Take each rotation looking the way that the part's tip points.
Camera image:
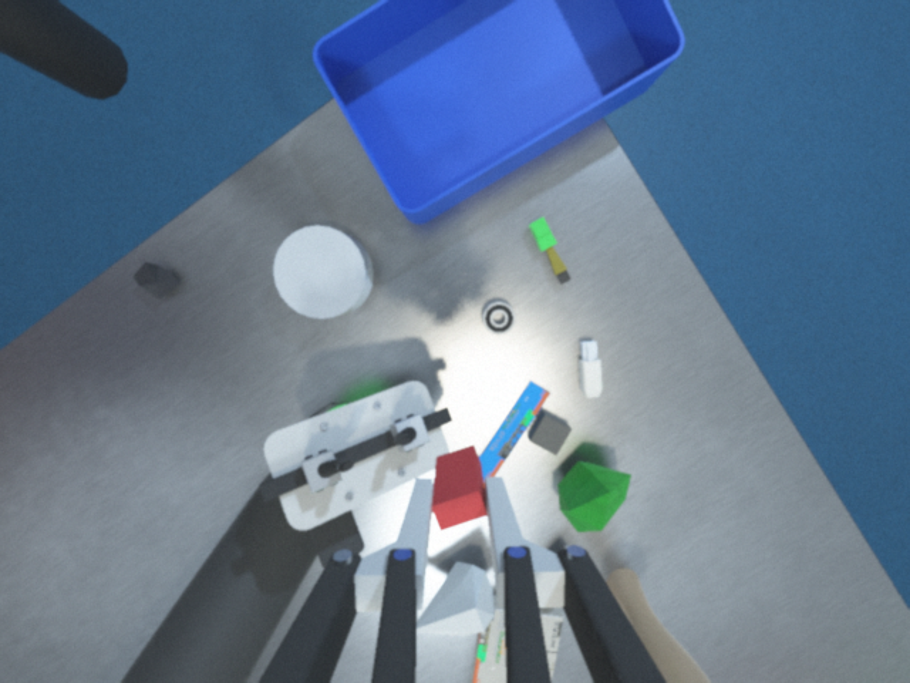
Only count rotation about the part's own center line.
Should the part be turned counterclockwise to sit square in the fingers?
no

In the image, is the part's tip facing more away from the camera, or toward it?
away
